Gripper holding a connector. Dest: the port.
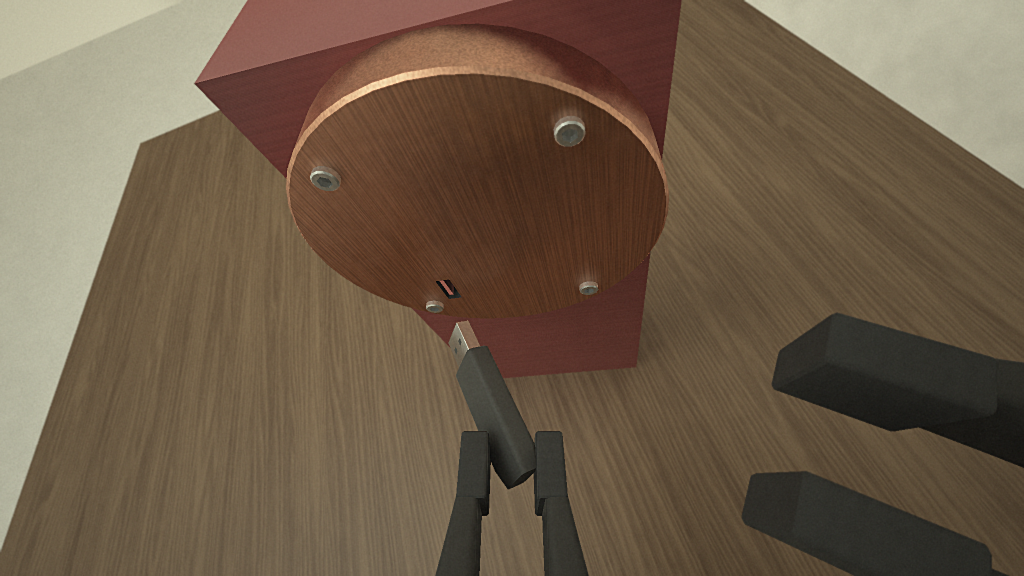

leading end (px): (458, 331)
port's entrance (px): (449, 289)
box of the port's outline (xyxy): [435, 279, 461, 299]
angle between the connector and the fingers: 26°
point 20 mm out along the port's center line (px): (444, 344)
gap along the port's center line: 11.1 mm
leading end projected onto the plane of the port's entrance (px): (459, 303)
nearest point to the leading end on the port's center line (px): (446, 319)
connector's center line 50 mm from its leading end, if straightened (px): (448, 494)

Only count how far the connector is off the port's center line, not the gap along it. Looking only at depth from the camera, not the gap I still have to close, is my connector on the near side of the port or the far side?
It's on the far side.

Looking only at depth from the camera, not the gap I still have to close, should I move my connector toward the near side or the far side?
Toward the near side.

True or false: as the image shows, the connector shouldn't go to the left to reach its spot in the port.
False

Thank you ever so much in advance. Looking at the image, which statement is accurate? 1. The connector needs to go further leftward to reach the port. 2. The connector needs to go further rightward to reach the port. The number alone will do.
1

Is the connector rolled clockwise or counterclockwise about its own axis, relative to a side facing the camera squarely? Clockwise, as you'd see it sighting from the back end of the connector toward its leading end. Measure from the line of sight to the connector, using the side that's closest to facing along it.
clockwise

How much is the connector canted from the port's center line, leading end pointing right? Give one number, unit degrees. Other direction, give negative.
-23

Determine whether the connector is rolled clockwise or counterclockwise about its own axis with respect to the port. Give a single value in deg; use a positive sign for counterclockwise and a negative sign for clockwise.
-36

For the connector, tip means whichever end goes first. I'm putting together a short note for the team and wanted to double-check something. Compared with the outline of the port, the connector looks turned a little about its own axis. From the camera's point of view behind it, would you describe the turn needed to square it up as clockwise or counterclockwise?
Counterclockwise

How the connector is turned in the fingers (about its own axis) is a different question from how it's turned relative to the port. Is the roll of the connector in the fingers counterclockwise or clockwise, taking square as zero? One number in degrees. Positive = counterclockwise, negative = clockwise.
-22

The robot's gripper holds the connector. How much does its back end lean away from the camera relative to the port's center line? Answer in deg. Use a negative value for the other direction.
-9

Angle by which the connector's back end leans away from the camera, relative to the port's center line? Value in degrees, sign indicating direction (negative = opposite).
-9
